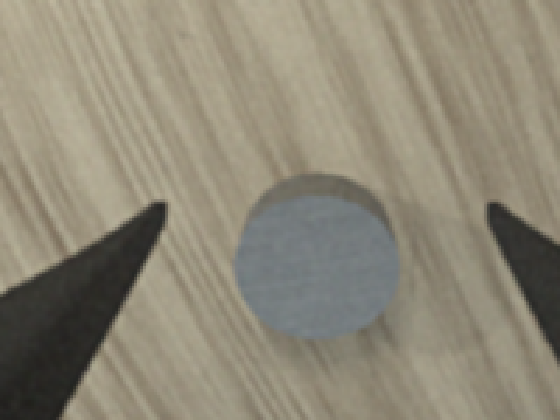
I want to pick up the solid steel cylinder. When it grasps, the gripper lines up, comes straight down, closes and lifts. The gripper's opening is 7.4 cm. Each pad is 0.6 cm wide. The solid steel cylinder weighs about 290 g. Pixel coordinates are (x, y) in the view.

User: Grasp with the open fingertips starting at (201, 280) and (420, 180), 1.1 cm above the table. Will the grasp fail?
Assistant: No
